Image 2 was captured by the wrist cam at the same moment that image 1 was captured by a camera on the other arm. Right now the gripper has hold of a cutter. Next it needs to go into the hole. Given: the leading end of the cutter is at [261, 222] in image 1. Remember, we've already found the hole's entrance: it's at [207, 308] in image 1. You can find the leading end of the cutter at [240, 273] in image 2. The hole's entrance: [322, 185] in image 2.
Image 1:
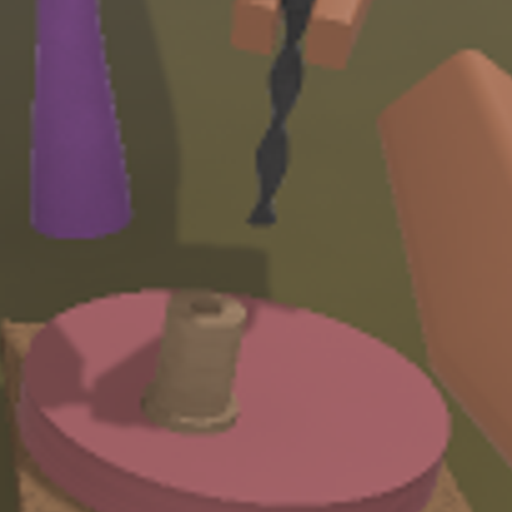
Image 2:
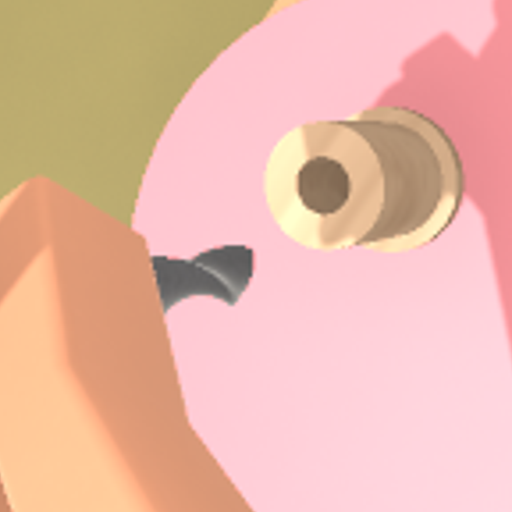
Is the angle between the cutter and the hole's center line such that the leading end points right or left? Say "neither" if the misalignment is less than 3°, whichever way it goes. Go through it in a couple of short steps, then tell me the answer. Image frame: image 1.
Leading end at [261, 222]
30 mm back along its center line: [285, 78]
If it were straight, that would be at [287, 78]
The difference has a component of 2.2 px left
At about 5.31 px/mm, that's 2.2 / 5.31 = 0.4 mm
Its tail end leans asin(0.4 / 30) = 1° that way, so its leading end points right
Final answer: neither
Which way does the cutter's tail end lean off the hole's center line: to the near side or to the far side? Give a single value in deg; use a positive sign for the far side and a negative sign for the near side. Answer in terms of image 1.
0
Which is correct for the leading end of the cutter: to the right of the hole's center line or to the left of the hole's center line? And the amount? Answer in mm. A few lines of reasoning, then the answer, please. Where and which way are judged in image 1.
Leading end at [261, 222], hole at [207, 308]
Gap along the axis ≈ 17.7 mm
Pushed straight in, it lands at [246, 302]
Its miss has a component of 37.5 px right
Scale that way ≈ 5.07 px/mm
Offset = 37.5 / 5.07 = 7.4 mm
Final answer: Right, 7.4 mm
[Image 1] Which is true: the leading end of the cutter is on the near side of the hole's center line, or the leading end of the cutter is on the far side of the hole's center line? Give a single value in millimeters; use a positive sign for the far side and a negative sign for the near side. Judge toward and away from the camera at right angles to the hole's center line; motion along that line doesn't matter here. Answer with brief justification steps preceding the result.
Image 1: leading end at [261, 222], hole at [207, 308]
Image 2: leading end at [240, 273], hole at [322, 185]
Let g be the gap along the axis, d the offset away from image 1's camera, and s the offset to the right in image 1
s ≈ 7.4 mm
In image 1 it looks 18.4 mm out along the axis: 0.9 g + 0.43 d - 0.01 s = 18.4
In image 2 it looks 8.7 mm across the axis (down is positive): 0.85 d + 0.53 s = 8.7
Solving: g = 17.8 mm, d = 5.6 mm
Final answer: 5.6
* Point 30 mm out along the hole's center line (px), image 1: [231, 167]
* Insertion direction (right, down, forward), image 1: [-0.15, 0.94, 0.31]
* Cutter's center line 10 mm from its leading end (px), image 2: [196, 281]
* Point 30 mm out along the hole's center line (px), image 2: [203, 197]
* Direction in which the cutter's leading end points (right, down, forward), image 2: [0.57, 0.07, 0.82]
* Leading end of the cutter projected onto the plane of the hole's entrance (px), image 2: [306, 259]
